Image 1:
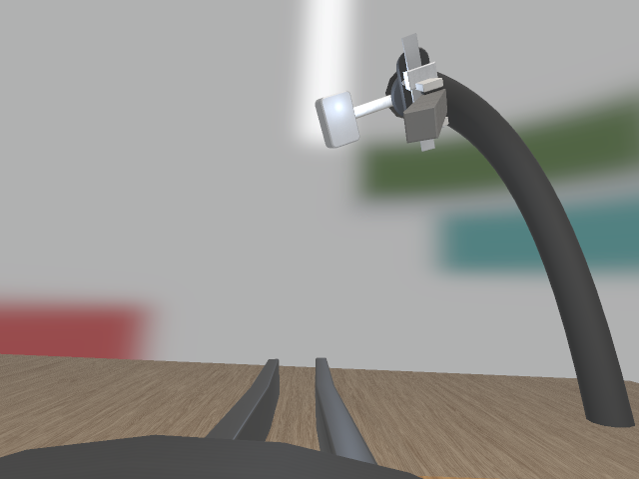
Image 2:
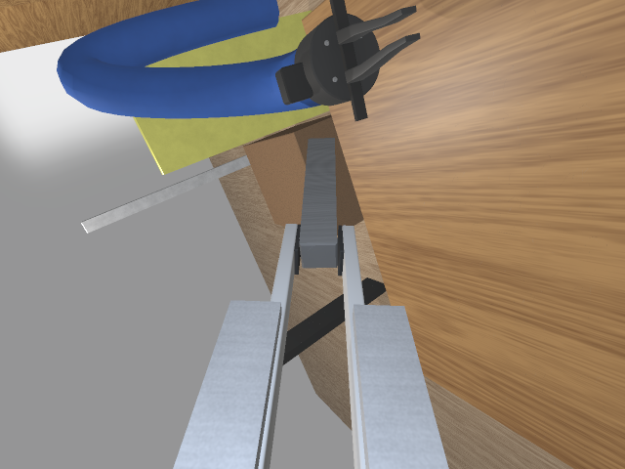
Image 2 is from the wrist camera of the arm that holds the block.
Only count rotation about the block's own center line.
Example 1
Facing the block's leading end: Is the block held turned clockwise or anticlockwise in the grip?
Clockwise
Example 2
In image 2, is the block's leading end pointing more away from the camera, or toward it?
Away
